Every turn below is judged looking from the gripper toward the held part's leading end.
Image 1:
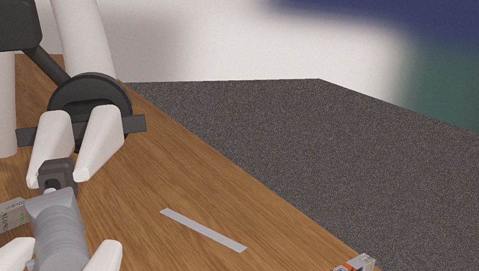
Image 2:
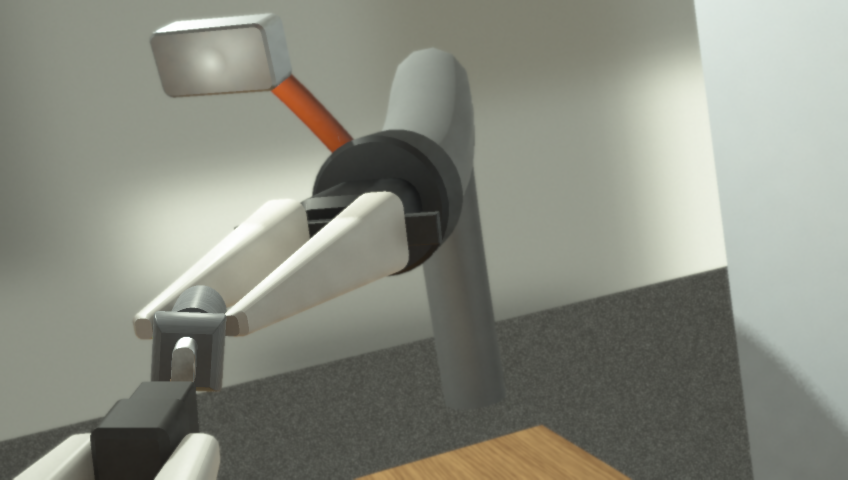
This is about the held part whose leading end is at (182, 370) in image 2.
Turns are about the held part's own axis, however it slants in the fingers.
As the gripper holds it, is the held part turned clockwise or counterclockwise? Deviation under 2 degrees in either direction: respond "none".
Counterclockwise
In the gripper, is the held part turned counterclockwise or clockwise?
Counterclockwise
